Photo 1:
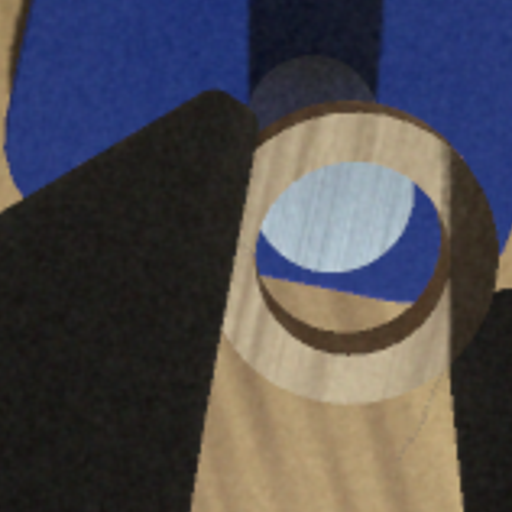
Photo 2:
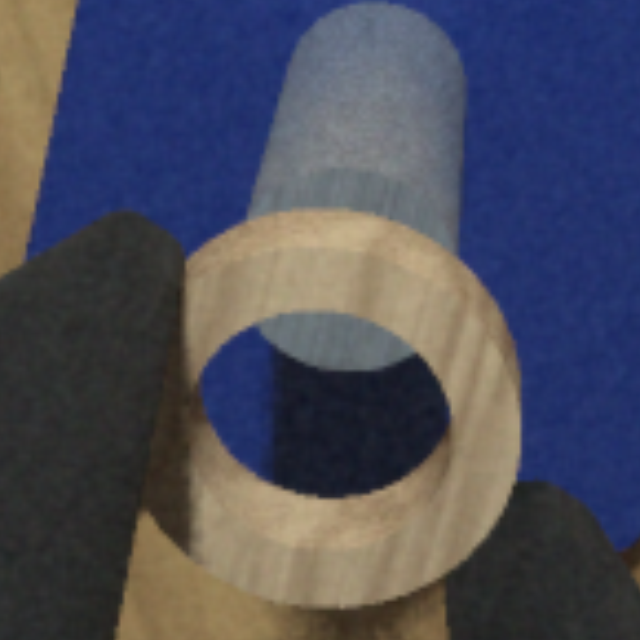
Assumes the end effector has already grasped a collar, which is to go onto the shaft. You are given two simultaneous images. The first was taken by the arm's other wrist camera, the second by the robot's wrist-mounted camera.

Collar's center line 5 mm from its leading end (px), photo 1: (352, 257)
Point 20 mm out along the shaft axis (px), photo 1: (351, 254)
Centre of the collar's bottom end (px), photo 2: (327, 384)
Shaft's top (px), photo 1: (333, 192)
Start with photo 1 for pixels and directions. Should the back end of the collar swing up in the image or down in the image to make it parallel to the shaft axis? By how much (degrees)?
0.0°
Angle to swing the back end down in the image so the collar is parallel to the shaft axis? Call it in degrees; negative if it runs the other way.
0.0
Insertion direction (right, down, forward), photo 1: [-0.08, -0.05, 1.00]
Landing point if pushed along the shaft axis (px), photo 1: (333, 193)
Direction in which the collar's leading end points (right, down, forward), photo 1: [-0.08, -0.05, 1.00]
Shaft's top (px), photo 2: (346, 271)
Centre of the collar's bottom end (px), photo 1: (347, 239)
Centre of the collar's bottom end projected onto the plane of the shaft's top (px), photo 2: (345, 269)
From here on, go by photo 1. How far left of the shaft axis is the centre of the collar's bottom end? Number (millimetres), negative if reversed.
0.0
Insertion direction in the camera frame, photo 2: [0.08, -0.28, 0.96]
